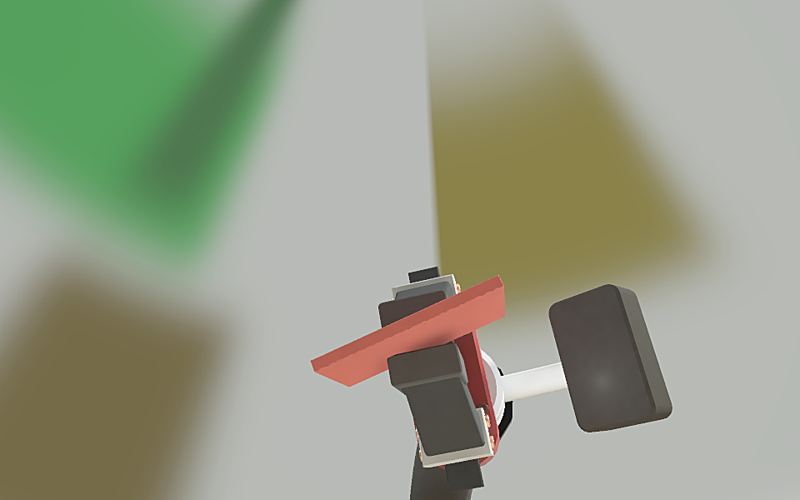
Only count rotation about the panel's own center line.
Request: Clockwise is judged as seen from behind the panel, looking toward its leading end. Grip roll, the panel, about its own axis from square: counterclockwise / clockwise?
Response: Clockwise
